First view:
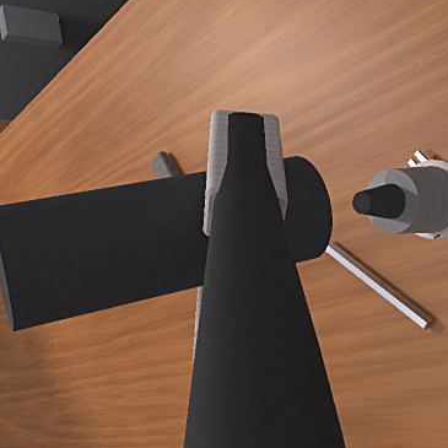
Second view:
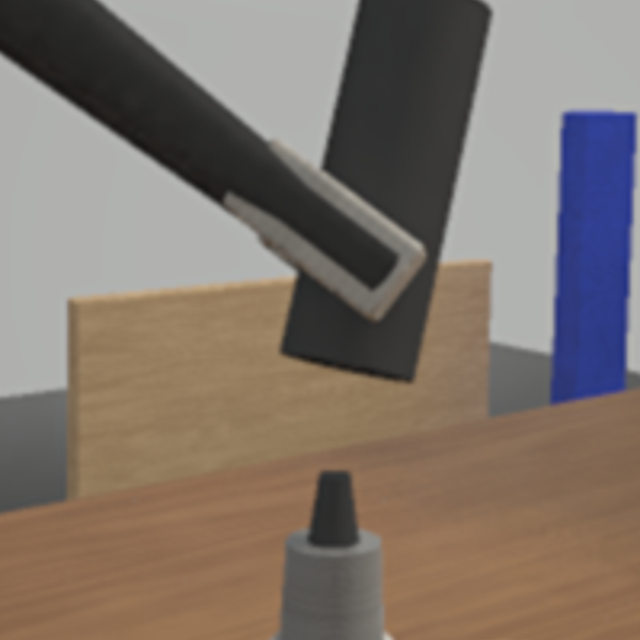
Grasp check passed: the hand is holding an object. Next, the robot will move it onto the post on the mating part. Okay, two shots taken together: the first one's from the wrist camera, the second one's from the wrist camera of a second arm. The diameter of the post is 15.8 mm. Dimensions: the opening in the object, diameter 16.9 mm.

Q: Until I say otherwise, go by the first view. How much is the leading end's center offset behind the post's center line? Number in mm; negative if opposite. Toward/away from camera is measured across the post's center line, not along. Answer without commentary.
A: 2

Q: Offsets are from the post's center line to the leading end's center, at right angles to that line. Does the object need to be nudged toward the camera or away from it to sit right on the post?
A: Toward it

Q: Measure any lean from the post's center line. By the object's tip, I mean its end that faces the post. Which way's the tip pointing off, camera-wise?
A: Toward the camera.

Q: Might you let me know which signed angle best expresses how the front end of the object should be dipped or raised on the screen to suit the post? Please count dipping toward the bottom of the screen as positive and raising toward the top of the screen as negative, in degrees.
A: +8°

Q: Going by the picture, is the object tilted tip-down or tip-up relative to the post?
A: tip-up
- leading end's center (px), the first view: (304, 207)
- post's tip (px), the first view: (361, 202)
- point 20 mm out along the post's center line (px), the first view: (294, 205)
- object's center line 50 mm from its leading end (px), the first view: (43, 260)
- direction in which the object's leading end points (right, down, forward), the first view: [0.90, -0.19, 0.39]
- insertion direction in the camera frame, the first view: [0.76, -0.06, 0.65]
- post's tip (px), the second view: (334, 473)
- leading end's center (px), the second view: (346, 368)
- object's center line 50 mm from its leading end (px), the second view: (417, 44)
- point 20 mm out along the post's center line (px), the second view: (337, 339)
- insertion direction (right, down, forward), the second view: [-0.02, 0.99, 0.12]
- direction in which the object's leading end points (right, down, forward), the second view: [-0.21, 0.97, -0.13]
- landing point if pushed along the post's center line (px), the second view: (343, 472)
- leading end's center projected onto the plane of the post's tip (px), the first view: (355, 205)
